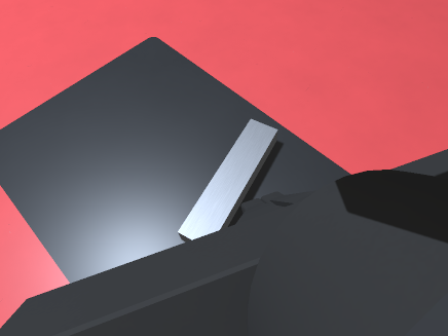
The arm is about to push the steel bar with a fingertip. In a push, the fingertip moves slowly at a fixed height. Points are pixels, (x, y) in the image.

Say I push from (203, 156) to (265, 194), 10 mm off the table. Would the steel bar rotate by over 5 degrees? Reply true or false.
true
